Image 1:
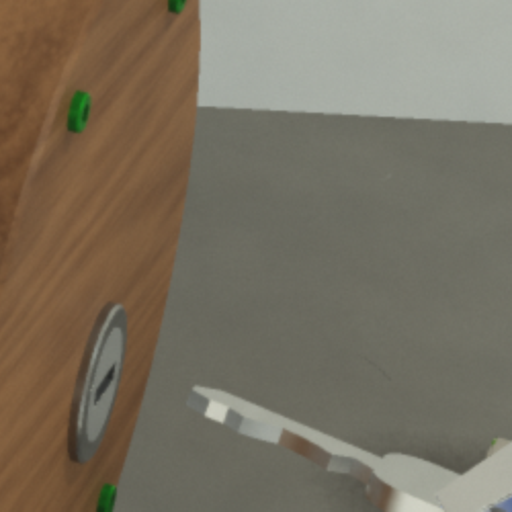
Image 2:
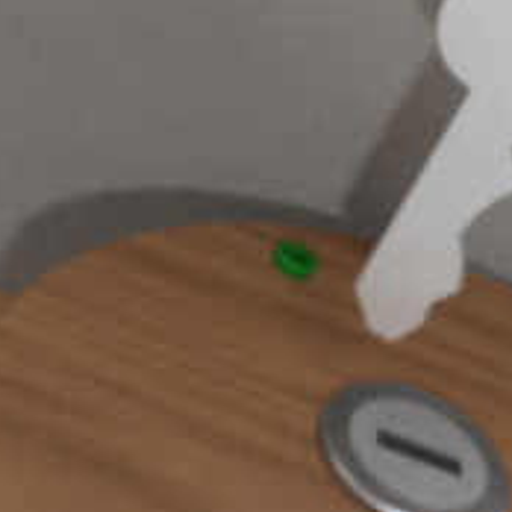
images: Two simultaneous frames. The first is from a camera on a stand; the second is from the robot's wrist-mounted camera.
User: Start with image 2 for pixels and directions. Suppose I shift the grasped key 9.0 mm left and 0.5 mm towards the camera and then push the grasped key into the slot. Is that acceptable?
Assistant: Not yet. That move goes the wrong way. Swing the grasped key's back end 9 deg towards the camera, pivoting on its tip. Twist it 15 deg counterclockwise, as seen from its back end. Shift the grasped key 9.0 mm right and 0.5 mm towards the camera. Then slide it straight in.
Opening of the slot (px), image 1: [104, 384]
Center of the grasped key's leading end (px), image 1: [190, 395]
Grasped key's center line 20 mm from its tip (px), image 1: [335, 456]
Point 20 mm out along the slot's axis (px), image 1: [257, 421]
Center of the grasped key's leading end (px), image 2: [382, 330]
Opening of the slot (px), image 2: [419, 452]
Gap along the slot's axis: 9.5 mm
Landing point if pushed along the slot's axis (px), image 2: [340, 401]
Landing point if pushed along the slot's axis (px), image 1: [119, 377]
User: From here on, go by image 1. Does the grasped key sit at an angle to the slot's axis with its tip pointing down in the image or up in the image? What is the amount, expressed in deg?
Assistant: 9 deg up
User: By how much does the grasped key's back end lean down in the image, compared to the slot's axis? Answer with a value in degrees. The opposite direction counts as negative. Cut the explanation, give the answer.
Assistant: +9
